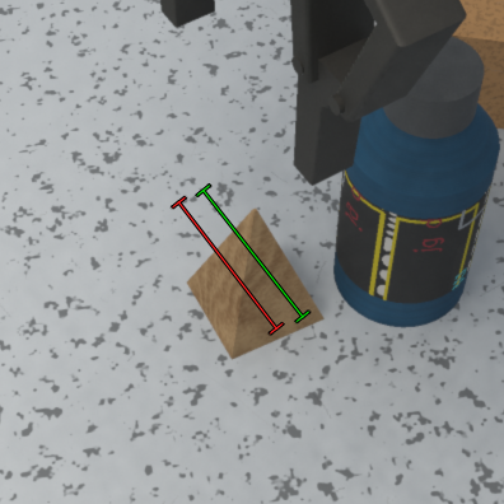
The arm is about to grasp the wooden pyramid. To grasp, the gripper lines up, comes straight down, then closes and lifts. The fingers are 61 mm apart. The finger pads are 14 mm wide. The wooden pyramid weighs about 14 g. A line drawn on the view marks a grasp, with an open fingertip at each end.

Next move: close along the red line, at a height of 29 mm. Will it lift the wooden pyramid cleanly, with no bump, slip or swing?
Yes
